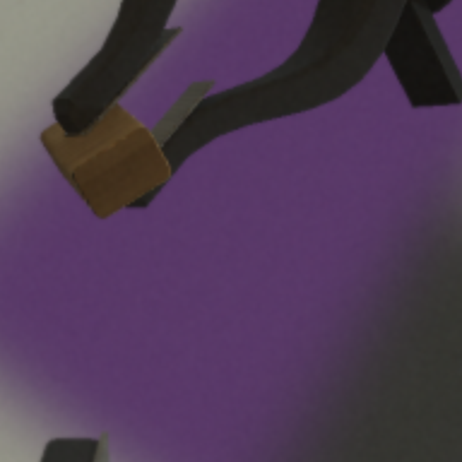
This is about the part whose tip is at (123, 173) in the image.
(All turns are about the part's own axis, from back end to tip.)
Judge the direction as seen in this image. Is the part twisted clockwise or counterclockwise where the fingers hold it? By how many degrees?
clockwise, 5.0°
